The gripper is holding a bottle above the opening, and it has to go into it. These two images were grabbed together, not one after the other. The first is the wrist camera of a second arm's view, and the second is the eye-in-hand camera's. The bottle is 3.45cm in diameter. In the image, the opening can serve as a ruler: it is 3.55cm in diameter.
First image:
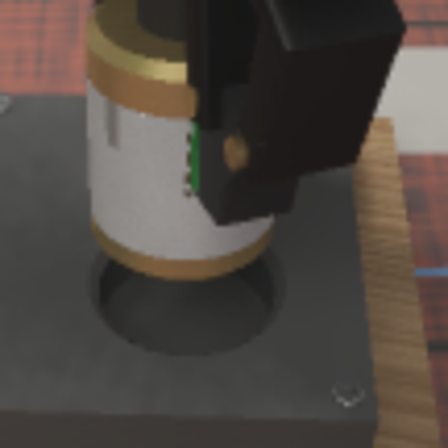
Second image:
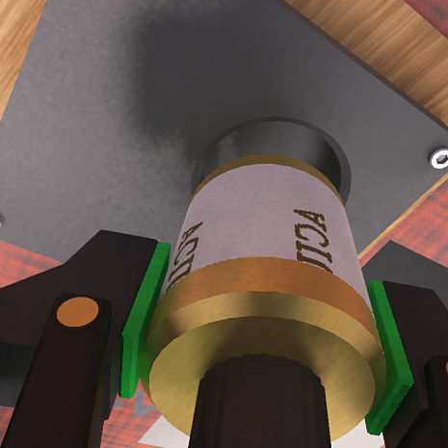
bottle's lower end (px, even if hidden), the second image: (266, 220)
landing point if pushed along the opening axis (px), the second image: (263, 191)
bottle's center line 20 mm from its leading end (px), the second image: (264, 283)

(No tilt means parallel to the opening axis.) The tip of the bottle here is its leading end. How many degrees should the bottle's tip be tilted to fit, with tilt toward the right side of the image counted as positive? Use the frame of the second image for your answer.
-5°

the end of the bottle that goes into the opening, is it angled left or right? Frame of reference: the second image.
right
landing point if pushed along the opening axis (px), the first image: (180, 274)

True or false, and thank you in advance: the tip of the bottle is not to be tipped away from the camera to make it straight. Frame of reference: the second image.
True

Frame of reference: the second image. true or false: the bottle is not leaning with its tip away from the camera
false
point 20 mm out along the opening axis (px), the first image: (189, 202)
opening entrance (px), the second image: (271, 190)
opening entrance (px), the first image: (187, 281)
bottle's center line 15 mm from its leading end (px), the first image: (184, 161)
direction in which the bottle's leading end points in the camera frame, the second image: [0.03, -0.50, 0.86]
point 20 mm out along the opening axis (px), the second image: (280, 245)
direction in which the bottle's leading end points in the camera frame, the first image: [-0.02, 0.68, 0.73]

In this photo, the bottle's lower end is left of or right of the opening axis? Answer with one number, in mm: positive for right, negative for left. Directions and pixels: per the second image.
-2
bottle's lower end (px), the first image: (182, 231)
